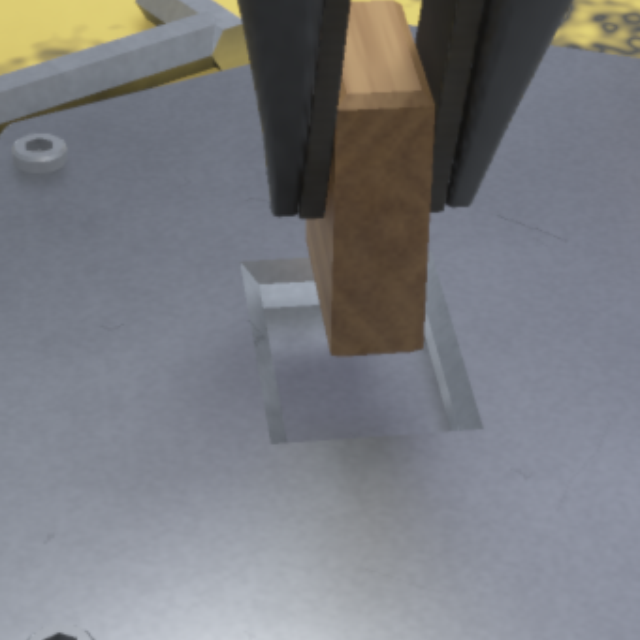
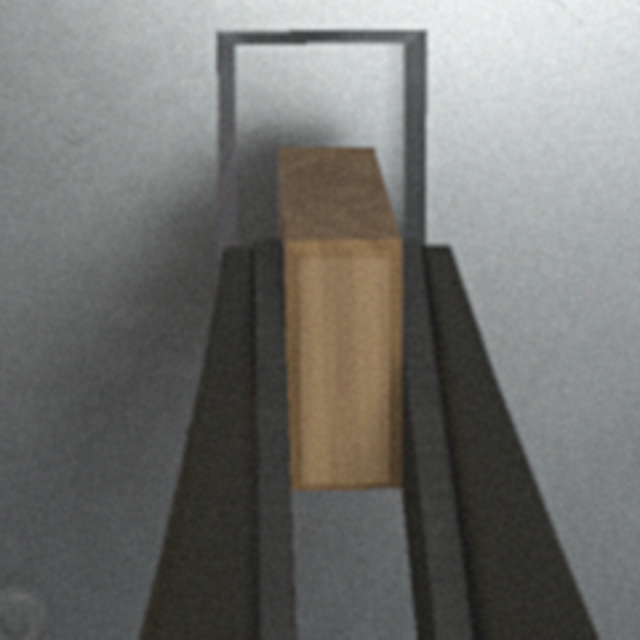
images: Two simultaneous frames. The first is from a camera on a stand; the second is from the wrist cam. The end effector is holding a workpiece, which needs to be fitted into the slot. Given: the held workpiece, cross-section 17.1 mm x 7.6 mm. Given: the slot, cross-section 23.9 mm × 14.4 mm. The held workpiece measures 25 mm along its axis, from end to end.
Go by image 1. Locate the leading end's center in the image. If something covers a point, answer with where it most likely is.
(362, 301)
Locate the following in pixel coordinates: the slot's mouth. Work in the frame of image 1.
(355, 341)
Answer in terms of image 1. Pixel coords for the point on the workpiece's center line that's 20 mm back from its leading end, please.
(369, 95)
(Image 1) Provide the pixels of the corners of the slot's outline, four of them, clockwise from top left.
(259, 269), (416, 260), (461, 418), (288, 430)
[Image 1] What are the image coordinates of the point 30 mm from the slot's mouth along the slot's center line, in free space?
(365, 35)
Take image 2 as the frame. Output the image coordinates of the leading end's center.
(326, 248)
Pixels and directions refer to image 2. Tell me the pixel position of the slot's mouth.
(322, 188)
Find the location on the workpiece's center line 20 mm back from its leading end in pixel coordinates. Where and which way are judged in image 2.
(340, 344)
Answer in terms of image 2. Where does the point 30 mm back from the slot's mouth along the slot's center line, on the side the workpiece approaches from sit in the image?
(344, 322)
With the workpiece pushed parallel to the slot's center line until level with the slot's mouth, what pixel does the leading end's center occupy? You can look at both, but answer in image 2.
(322, 224)
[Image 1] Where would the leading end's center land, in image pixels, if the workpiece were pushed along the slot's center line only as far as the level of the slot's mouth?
(360, 361)
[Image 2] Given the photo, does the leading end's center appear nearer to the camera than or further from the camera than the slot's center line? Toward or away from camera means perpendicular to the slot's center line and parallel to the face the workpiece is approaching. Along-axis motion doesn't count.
Further
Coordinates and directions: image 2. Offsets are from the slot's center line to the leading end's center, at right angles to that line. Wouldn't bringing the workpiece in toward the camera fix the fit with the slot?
Yes
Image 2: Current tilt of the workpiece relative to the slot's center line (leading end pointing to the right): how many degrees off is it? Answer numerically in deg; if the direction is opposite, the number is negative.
0
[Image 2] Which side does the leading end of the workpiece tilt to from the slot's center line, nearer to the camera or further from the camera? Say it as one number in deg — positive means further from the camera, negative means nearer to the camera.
0
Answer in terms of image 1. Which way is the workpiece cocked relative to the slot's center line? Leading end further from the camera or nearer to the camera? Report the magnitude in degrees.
0°
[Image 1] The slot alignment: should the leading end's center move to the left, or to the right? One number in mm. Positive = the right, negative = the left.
0
